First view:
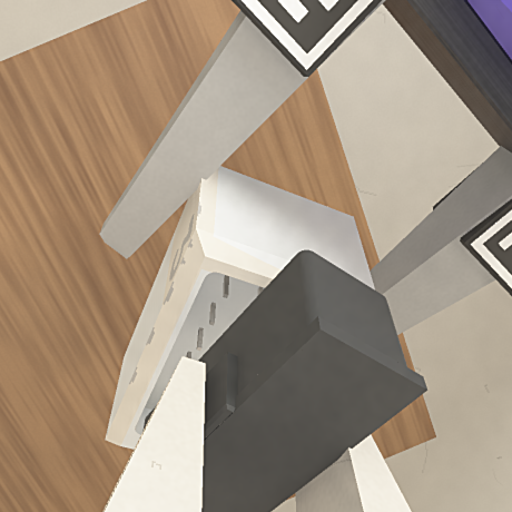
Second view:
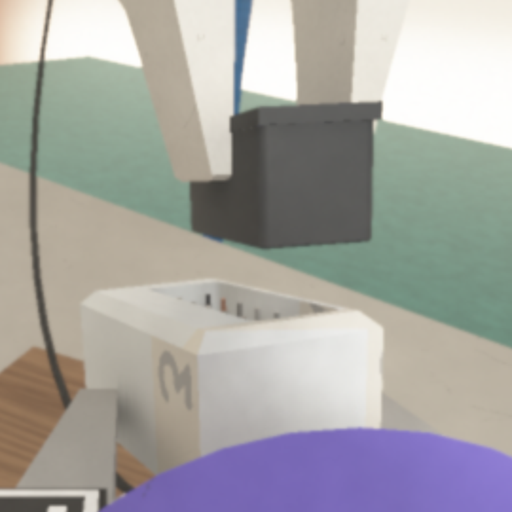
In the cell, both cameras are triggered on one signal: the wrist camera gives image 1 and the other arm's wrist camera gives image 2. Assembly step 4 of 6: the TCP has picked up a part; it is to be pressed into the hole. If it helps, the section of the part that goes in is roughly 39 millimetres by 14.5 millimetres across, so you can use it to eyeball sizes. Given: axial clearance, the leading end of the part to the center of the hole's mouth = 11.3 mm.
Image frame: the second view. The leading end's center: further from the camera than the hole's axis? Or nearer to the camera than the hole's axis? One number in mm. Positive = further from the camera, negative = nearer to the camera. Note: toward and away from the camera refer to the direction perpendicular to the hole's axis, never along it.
-13.8
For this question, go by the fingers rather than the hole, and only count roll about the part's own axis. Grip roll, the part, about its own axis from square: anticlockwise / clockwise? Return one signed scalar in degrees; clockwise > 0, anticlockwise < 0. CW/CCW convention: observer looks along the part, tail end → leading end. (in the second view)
11.6
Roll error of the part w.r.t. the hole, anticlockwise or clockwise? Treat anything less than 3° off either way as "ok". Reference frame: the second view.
Clockwise
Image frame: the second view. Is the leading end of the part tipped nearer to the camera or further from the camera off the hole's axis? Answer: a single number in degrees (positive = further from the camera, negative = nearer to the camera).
-0.3
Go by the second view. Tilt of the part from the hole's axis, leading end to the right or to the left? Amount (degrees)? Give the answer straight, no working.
Right, 0.3°
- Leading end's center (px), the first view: (256, 364)
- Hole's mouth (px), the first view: (209, 372)
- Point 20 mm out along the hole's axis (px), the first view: (203, 473)
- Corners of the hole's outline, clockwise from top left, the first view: (208, 269), (301, 300), (210, 452), (132, 432)
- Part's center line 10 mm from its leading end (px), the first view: (258, 420)
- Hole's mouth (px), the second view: (232, 298)
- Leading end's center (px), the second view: (267, 235)
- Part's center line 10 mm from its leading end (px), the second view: (266, 164)
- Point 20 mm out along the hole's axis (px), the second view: (230, 175)
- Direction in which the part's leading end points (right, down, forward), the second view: [0.06, 0.97, 0.24]
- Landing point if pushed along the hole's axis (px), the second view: (268, 312)
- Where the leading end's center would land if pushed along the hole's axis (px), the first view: (255, 313)
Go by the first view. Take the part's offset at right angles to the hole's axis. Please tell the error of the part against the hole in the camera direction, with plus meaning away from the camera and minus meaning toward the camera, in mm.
-13.0 mm
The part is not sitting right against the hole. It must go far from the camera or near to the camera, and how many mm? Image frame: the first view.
Far from the camera, by 13.0 mm.
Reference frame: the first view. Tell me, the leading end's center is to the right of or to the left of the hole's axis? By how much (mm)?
Right, 7.1 mm
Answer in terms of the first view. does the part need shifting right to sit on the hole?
no
